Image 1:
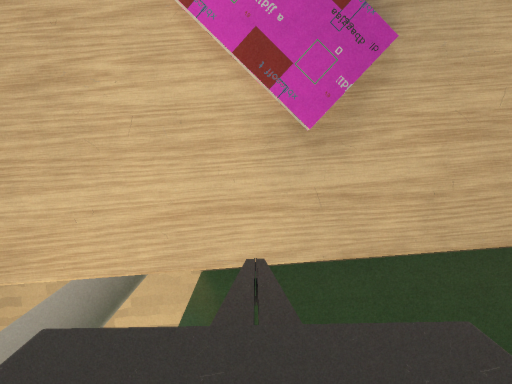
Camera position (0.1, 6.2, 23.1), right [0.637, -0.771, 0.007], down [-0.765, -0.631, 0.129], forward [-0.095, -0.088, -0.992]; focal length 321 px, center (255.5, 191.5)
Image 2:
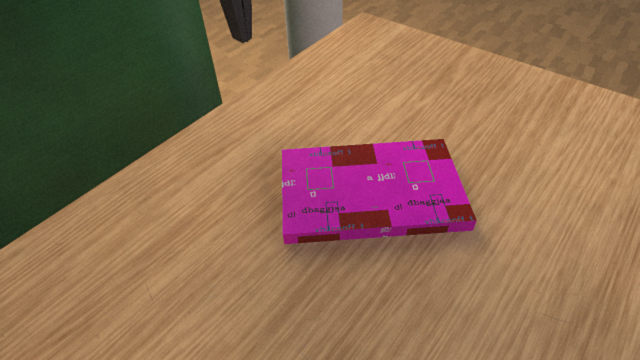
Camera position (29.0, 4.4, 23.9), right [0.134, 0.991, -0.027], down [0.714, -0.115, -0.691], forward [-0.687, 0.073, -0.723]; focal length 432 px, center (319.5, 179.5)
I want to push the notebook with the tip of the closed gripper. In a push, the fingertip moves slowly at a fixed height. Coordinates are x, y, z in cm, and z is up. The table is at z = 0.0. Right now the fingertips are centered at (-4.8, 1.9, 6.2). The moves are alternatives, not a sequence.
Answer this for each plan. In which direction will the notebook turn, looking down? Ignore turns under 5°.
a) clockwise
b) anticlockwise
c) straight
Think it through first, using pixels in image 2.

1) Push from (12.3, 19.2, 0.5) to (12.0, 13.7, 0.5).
Center of mass: (370, 187)
Path: (512, 217) to (431, 223)
Looking along the push, its line passes 3.6 cm left of the center of mass.
Pushing on the left turns it clockwise.
Answer: a

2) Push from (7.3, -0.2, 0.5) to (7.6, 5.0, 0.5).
Center of mass: (370, 187)
Path: (226, 196) to (297, 191)
Looking along the push, its line passes 0.2 cm left of the center of mass.
That leaves almost no lever to turn it.
Answer: c

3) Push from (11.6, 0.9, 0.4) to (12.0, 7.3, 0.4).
Center of mass: (370, 187)
Path: (243, 242) to (338, 235)
Looking along the push, its line passes 4.0 cm right of the center of mass.
Pushing on the right turns it counterclockwise.
Answer: b
